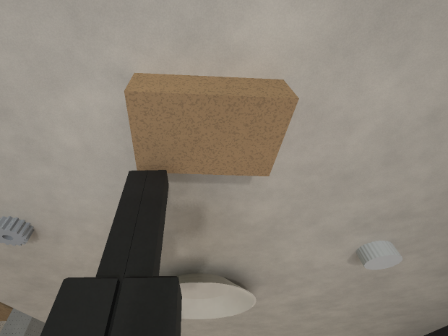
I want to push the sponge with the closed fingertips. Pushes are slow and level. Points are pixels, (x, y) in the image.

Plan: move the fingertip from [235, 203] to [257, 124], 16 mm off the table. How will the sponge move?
It slides, and turns counterclockwise by about 35° (seen from above).

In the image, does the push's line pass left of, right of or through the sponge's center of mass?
Right of it

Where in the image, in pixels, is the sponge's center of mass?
[206, 128]

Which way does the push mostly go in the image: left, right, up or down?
up
